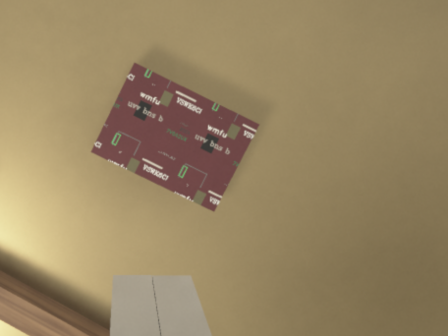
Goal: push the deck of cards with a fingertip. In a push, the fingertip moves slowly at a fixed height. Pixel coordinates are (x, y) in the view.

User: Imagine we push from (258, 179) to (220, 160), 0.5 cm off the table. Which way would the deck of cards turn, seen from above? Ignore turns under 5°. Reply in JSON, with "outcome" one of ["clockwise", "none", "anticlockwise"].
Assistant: {"outcome": "none"}
